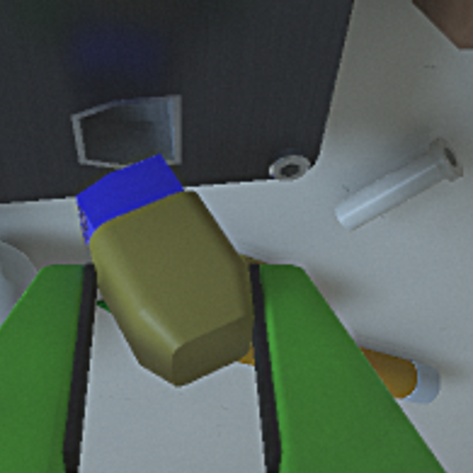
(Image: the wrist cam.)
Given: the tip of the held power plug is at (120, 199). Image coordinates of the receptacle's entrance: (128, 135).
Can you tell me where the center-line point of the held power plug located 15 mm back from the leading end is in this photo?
(164, 271)

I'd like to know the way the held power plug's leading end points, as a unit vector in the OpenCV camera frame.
[-0.45, -0.74, 0.49]

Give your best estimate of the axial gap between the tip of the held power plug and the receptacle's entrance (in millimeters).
10 mm

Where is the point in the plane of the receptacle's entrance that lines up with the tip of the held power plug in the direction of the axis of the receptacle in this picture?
(115, 145)

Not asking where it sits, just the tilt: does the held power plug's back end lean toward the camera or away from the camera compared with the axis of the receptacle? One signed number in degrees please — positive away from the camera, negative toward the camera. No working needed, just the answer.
-3

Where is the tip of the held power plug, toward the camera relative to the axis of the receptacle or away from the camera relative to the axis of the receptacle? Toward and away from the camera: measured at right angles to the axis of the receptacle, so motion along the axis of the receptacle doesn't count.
Away

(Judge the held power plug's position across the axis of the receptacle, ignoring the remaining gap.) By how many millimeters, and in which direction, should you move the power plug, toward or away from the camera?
2 mm toward the camera

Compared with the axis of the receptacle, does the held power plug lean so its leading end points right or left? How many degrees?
Left, 21°

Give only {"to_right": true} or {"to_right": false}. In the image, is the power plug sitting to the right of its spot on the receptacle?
{"to_right": false}

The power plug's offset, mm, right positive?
-2 mm
